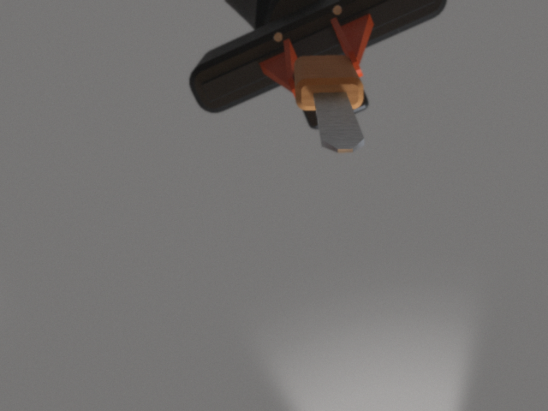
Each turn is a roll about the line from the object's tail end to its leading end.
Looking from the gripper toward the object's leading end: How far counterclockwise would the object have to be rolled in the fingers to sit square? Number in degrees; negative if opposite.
-22
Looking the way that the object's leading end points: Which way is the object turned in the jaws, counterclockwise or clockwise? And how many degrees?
22 degrees counterclockwise
